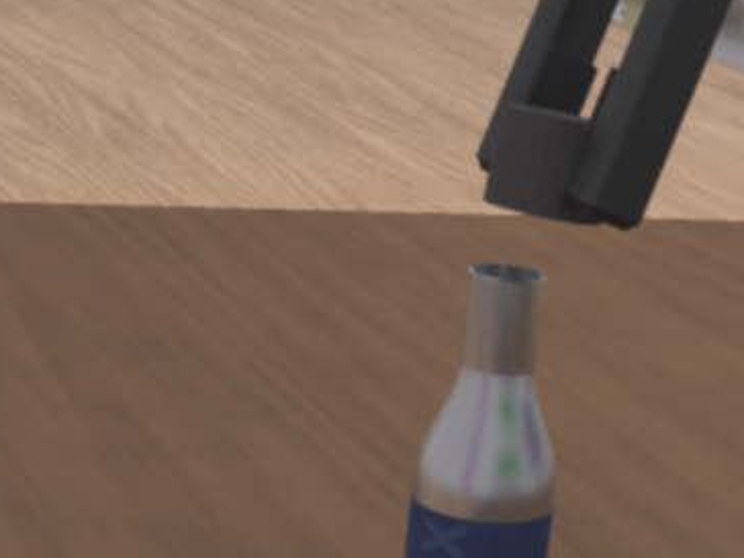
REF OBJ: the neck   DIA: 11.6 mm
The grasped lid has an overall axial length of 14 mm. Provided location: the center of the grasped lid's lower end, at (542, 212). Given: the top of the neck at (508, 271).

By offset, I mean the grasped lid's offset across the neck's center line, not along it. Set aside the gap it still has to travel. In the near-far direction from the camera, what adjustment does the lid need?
Move it farther from the camera.
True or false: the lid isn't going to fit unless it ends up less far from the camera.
False
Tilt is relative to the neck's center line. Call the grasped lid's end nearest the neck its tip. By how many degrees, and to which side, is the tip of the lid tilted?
5° to the left
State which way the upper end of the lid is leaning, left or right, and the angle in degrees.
Right, 5 degrees
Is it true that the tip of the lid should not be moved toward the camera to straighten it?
Yes
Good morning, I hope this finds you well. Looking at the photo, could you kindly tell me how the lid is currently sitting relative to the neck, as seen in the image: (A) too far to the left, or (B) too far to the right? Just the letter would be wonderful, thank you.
B
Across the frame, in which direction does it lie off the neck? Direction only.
right
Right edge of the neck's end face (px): (546, 276)
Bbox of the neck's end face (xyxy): [470, 262, 546, 281]
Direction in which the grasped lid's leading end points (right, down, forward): [-0.21, 0.97, 0.15]
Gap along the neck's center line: 11.0 mm
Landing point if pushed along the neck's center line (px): (533, 285)
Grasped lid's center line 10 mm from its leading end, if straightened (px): (550, 144)
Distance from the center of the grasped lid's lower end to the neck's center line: 7.8 mm
